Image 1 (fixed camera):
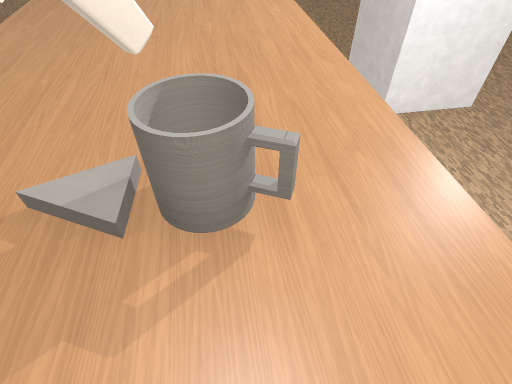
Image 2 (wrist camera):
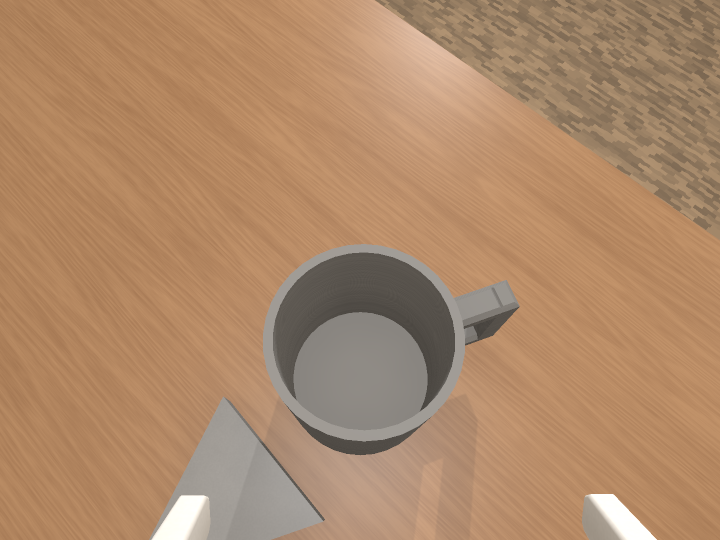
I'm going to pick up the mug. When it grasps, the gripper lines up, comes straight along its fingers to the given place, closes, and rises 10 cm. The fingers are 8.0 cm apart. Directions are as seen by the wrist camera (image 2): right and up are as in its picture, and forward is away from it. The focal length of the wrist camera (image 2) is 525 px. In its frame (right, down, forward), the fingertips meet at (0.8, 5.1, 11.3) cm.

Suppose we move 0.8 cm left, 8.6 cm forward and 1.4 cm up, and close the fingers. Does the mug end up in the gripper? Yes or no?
Yes

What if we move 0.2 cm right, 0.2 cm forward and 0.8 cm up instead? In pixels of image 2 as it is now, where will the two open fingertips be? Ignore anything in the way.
(222, 469) and (589, 468)

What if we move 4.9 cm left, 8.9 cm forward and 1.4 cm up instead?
(147, 368) and (356, 368)

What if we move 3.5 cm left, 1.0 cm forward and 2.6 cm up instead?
(73, 380) and (417, 380)

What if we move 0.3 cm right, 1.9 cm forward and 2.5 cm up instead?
(244, 374) and (562, 374)

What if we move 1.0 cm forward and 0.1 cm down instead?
(221, 495) and (565, 494)

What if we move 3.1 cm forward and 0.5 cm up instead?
(242, 440) and (535, 440)

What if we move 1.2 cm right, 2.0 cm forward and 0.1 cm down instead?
(279, 477) and (595, 477)
